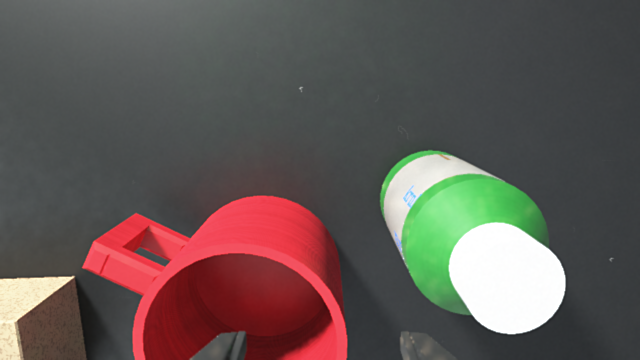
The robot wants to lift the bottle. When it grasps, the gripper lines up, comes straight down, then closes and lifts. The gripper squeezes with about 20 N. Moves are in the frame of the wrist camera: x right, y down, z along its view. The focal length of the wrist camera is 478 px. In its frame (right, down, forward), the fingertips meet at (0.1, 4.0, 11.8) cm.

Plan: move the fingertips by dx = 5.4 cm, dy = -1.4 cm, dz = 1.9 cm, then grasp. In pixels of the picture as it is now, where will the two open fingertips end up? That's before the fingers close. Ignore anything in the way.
(444, 269) and (577, 269)

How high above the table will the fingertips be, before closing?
10.6 cm

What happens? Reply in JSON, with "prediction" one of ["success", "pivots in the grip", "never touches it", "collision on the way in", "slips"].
{"prediction": "success"}
